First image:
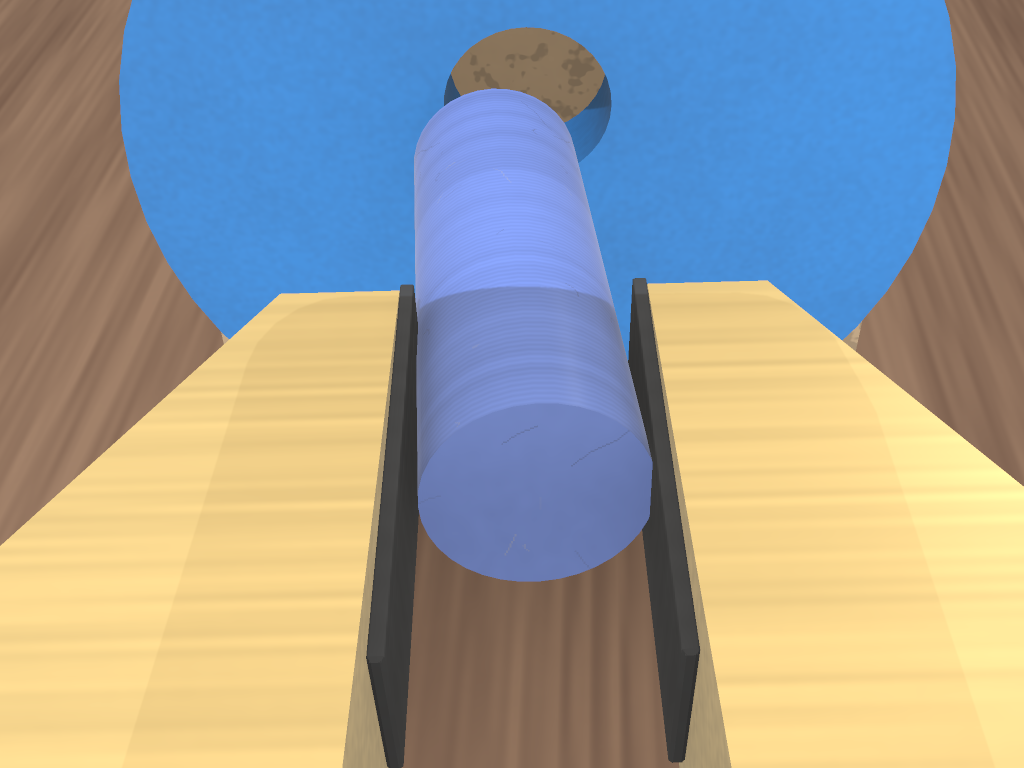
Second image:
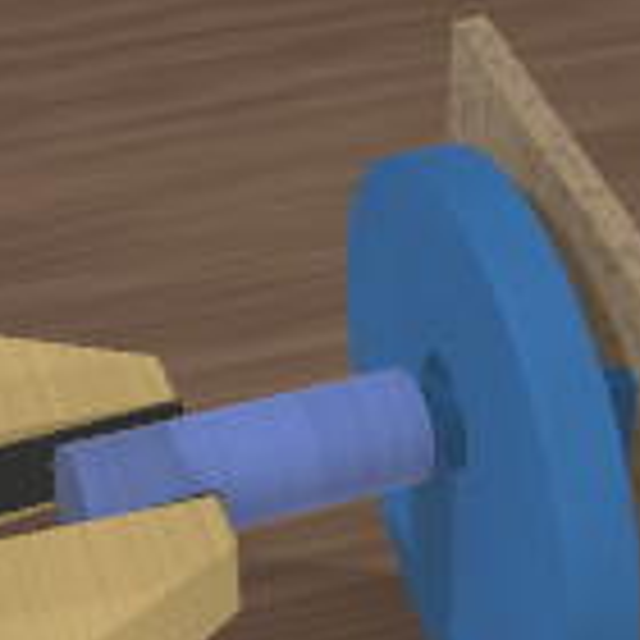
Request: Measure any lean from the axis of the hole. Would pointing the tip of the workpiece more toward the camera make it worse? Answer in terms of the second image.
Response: No

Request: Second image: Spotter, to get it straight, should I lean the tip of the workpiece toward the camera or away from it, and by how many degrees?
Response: Toward the camera, 7°

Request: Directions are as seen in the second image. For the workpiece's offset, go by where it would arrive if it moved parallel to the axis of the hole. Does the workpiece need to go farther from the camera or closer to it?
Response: Closer to the camera, by 4.4 mm.

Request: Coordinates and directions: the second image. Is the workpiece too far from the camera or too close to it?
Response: Too far from the camera, by 4.4 mm.
